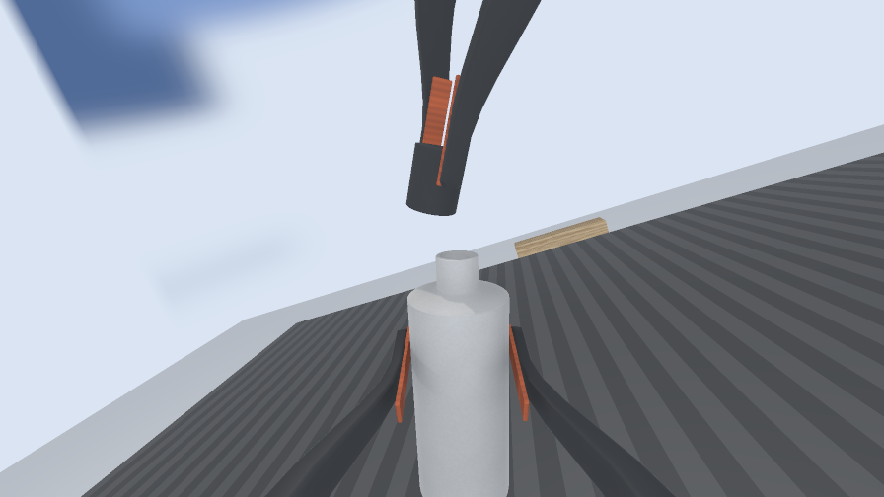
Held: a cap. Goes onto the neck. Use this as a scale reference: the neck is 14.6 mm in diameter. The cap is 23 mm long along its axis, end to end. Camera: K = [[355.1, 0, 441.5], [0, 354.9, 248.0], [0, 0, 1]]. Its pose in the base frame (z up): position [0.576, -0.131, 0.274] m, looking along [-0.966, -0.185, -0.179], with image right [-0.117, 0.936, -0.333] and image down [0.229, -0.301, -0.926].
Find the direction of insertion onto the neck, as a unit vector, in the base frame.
[0.00, -0.30, -0.96]

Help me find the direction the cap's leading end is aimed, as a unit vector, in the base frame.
[-0.10, -0.51, -0.85]

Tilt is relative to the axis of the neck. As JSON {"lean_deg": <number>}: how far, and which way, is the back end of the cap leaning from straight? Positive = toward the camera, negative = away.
{"lean_deg": 7}

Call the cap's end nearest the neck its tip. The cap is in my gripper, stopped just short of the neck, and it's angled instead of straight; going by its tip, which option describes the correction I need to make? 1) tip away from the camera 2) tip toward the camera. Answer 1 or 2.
2

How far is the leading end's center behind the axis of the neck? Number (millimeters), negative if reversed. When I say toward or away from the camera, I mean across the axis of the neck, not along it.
19.9

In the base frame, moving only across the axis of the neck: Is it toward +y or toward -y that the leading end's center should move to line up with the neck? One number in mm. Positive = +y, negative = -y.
10.5

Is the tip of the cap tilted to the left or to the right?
The tip is tilted to the left.

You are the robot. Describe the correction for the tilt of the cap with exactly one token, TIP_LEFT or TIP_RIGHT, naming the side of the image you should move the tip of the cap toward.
TIP_RIGHT

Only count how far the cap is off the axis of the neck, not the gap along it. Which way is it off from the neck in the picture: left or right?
Left

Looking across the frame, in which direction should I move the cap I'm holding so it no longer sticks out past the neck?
To the right.

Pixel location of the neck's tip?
(456, 255)

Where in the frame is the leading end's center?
(431, 208)

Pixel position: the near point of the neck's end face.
(457, 260)

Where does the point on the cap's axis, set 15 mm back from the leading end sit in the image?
(437, 169)

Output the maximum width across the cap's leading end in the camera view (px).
50

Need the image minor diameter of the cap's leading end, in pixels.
12

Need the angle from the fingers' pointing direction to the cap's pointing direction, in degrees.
0

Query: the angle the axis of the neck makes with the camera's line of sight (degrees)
76

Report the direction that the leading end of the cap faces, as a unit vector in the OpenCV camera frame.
[-0.18, 0.92, 0.34]

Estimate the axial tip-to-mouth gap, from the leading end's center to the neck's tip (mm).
14.2

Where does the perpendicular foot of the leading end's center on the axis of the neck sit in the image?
(455, 214)

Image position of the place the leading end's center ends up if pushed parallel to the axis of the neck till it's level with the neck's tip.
(432, 243)

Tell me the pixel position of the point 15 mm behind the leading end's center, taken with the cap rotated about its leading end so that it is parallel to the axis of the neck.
(429, 168)

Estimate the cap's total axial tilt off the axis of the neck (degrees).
15
